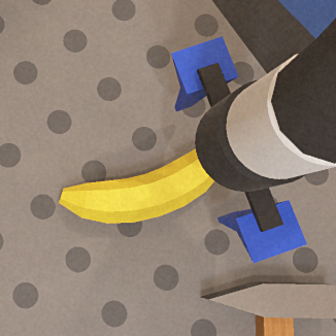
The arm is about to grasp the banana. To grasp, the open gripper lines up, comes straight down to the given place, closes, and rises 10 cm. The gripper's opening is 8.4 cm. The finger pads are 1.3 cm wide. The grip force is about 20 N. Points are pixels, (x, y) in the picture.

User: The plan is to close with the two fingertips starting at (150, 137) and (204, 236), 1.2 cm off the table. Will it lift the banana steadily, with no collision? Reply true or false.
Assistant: true
